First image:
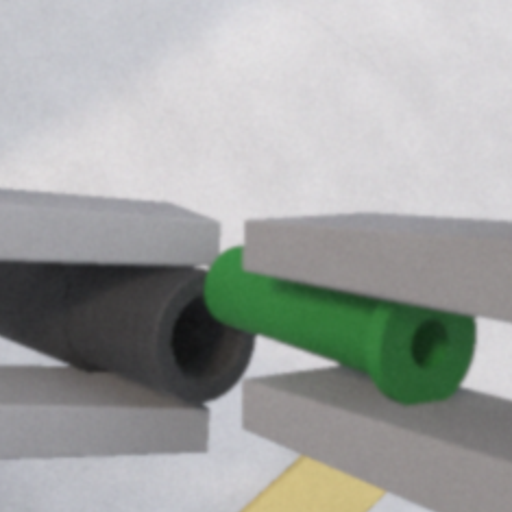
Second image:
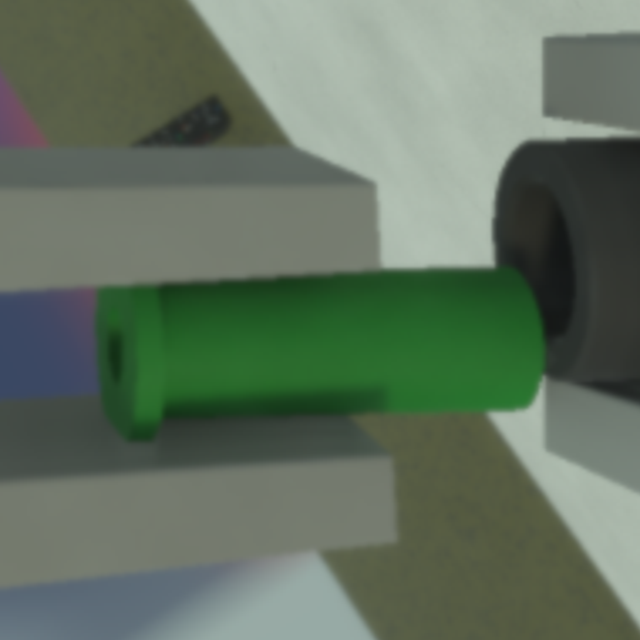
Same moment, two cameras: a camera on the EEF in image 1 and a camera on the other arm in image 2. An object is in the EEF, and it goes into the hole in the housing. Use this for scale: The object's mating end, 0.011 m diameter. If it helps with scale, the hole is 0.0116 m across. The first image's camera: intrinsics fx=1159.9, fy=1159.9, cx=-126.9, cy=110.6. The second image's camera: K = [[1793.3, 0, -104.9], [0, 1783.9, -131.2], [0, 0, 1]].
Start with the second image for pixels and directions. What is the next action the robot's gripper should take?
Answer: Swing the object's rear end 2.1 deg away from the viewer, pivoting on its tip. Move the object 5.8 mm toward the top of the picture and 6.0 mm toward the viewer. Then slide it straight in.
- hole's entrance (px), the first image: (207, 337)
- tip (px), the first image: (237, 285)
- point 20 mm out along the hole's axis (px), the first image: (321, 373)
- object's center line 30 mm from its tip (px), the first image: (418, 340)
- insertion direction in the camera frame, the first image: [-0.42, -0.04, 0.91]
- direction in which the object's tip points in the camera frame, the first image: [-0.40, -0.07, 0.92]
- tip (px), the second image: (511, 337)
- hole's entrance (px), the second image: (538, 259)
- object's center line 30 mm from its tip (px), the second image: (134, 344)
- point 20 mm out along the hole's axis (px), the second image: (278, 270)
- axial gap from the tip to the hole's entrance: 0.4 mm
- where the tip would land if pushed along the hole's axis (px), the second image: (516, 337)
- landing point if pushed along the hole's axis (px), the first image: (235, 284)
